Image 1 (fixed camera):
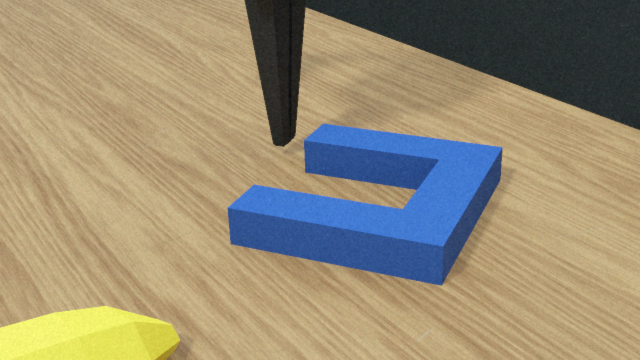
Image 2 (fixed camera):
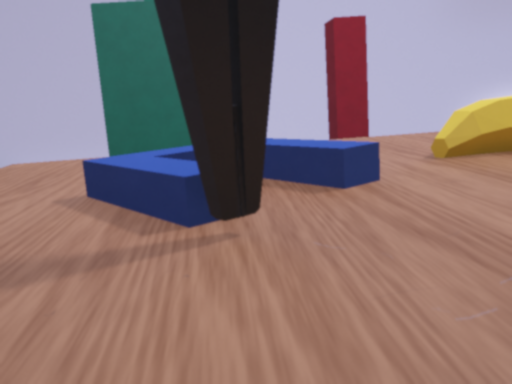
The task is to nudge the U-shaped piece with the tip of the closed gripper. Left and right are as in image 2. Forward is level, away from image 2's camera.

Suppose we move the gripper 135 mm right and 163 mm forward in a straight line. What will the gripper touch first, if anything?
The U-shaped piece
